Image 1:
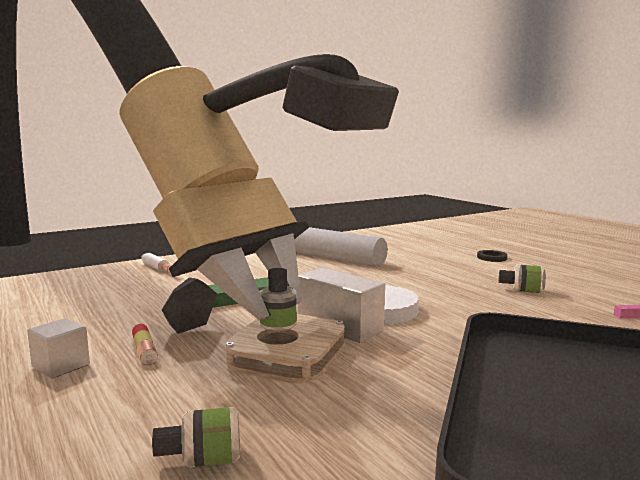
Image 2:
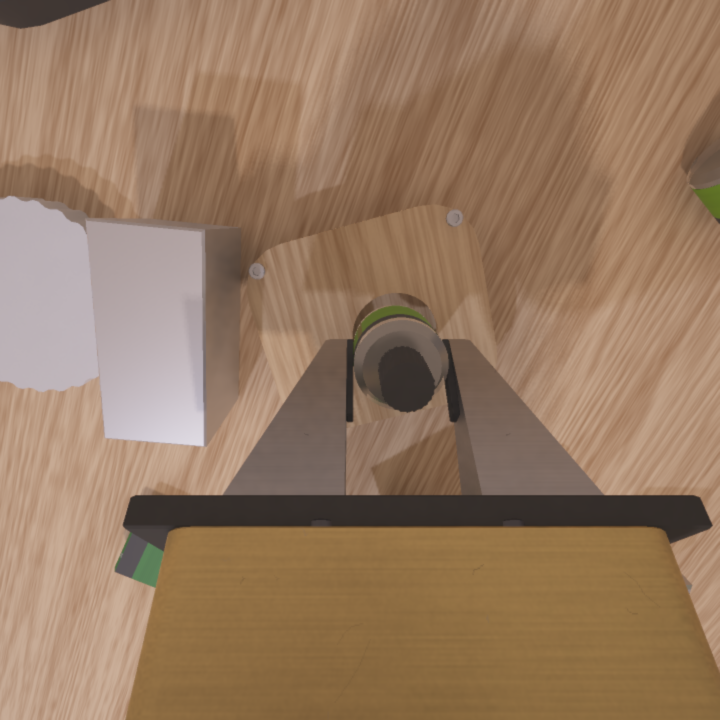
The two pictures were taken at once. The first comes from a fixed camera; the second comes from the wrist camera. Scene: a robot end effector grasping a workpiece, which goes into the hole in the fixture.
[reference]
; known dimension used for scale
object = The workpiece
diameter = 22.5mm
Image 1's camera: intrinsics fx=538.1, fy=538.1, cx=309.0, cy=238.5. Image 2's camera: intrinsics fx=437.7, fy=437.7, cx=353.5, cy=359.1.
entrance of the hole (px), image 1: [277, 336]
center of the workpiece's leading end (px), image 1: [278, 325]
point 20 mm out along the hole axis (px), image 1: [277, 305]
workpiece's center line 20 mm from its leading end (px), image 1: [277, 294]
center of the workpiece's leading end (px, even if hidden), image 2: [393, 342]
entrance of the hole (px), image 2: [395, 335]
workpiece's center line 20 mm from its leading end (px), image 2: [400, 364]
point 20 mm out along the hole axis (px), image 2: [402, 355]
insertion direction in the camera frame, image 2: [0.00, -0.30, 0.95]
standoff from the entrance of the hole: 6 mm
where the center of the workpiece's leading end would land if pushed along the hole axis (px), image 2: [391, 337]
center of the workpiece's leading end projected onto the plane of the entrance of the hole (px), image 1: [278, 335]
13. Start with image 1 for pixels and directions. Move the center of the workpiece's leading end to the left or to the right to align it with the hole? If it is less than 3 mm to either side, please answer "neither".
neither
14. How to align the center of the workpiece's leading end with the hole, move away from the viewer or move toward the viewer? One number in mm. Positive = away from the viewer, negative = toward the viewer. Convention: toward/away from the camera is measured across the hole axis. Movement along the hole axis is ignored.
-1
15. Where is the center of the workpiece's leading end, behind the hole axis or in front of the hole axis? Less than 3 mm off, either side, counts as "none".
none
